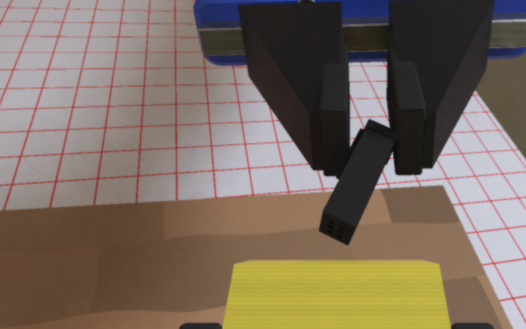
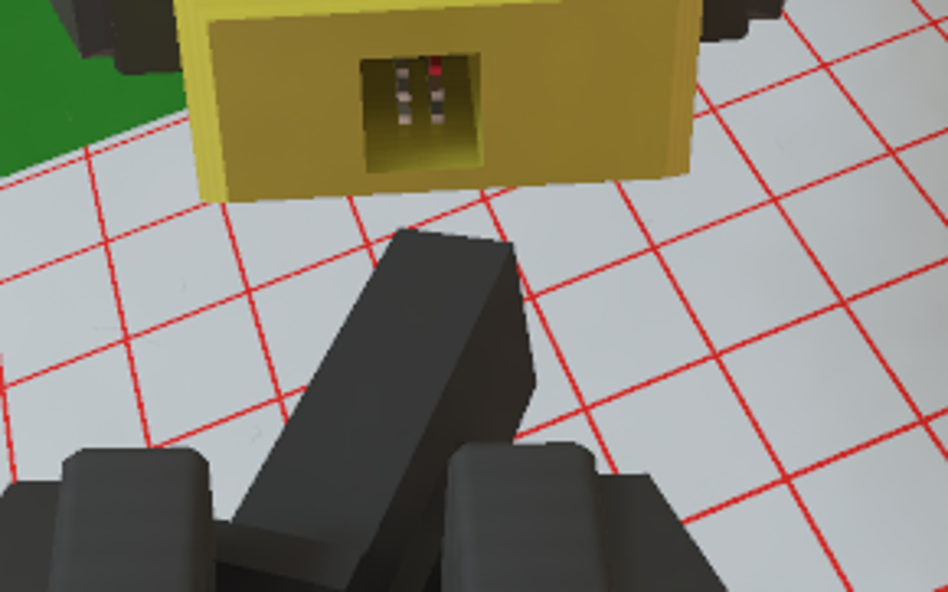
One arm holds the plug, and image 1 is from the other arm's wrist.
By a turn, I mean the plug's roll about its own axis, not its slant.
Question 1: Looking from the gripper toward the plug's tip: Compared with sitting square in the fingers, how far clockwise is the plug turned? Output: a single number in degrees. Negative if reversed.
-10

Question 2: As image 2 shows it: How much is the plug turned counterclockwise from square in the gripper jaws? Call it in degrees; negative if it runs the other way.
+10
